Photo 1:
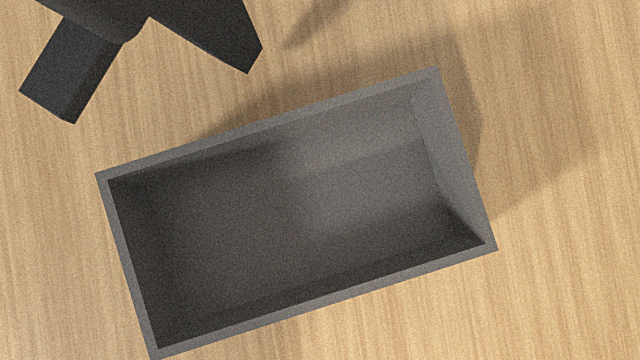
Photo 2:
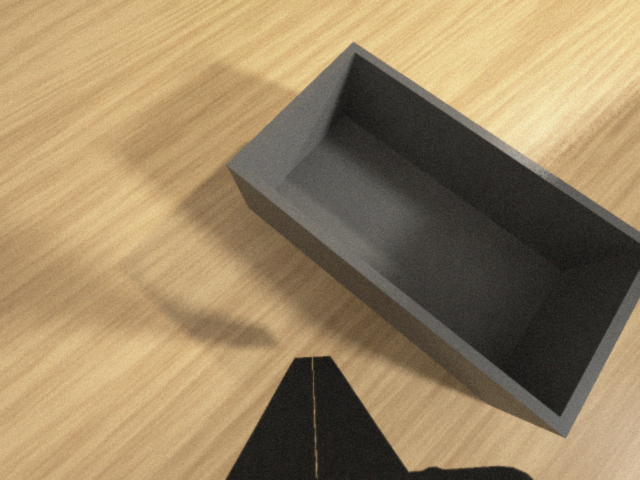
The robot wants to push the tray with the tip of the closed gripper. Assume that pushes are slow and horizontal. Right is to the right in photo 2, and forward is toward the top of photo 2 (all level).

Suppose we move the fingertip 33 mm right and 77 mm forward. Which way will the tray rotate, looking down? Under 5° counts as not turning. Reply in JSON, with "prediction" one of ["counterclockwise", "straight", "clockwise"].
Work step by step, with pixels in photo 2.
The push goes from (312, 363) to (384, 188).
In photo 2, it goes mostly up.
The center of mass is at (416, 228).
The push's line passes left of the center of mass.
Pushing up, left of the center of mass, turns it clockwise.
Answer: {"prediction": "clockwise"}
